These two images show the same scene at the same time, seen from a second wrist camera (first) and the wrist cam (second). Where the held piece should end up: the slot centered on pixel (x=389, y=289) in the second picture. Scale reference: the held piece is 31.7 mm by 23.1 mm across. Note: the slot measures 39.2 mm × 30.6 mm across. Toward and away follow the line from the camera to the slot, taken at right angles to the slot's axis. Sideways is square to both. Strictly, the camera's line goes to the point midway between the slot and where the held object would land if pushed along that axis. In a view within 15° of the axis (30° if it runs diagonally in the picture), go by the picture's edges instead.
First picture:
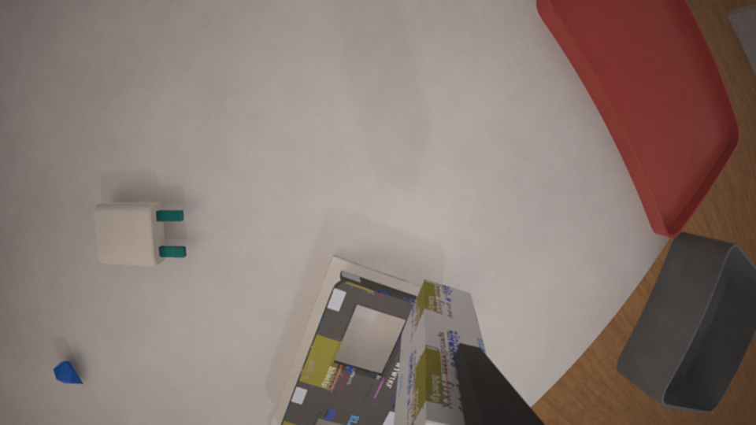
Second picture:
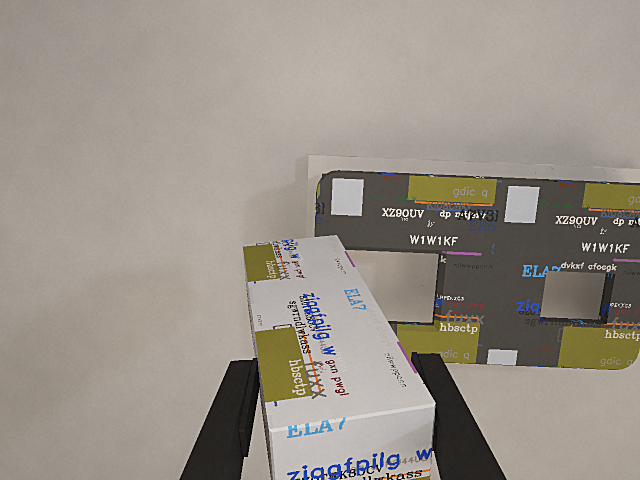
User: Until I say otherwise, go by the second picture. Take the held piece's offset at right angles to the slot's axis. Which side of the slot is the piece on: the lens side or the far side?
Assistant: the lens side
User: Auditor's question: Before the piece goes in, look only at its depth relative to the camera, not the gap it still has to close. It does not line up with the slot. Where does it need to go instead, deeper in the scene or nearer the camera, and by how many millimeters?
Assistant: Deeper in the scene, 21.3 mm
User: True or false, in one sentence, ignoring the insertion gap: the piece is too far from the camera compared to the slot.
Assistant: False, it is not too far from the camera.
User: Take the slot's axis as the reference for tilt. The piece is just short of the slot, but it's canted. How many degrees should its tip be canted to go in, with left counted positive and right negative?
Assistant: -10°
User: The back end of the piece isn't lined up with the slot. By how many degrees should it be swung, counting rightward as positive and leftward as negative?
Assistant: -10°
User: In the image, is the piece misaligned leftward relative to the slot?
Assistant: Yes
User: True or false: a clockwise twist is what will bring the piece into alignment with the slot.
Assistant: True
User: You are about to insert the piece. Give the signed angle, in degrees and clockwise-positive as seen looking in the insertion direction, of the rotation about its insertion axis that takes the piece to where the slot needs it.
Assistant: +5°
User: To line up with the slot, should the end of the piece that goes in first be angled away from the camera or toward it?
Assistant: away
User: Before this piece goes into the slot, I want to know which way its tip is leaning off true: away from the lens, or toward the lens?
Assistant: Toward the lens
